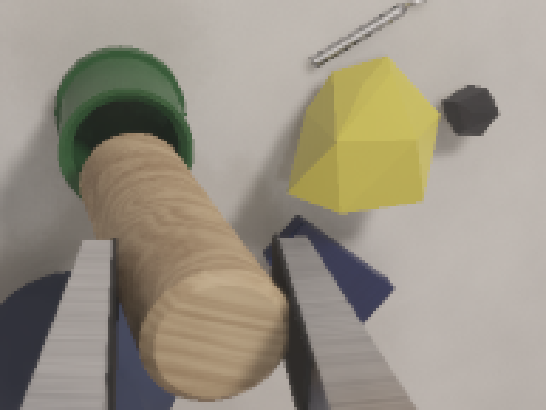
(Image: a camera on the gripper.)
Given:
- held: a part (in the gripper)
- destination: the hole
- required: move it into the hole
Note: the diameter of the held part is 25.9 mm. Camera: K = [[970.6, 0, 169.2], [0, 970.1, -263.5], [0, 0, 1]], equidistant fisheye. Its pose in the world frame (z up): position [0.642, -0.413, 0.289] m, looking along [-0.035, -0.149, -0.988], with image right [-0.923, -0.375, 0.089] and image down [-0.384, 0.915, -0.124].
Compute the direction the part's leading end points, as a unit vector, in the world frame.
[0.10, 0.04, -0.99]
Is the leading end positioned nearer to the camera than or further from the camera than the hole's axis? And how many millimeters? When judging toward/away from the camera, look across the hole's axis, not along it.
further, 4 mm
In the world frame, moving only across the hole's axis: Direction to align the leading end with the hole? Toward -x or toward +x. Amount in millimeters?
+x, 2 mm
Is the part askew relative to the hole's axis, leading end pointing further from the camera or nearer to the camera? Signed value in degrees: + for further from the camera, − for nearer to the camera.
-1
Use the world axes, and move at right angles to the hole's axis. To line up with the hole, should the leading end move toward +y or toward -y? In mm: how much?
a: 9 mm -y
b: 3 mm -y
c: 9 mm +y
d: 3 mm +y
b
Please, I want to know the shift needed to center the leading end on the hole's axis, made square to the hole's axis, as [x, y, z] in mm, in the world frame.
[2.2, -3.4, 0.0]
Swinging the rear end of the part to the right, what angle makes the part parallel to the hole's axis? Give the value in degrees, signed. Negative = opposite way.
-6
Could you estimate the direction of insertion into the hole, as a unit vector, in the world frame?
[0.00, 0.00, -1.00]
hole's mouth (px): [126, 152]
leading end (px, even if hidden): [131, 179]
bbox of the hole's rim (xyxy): [71, 101, 180, 202]
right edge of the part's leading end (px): [174, 171]
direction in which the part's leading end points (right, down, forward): [-0.20, 0.12, 0.97]
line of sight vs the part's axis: 21°
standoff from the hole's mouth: 10 mm
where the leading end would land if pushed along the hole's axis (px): [129, 167]
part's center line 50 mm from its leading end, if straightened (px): [144, 259]
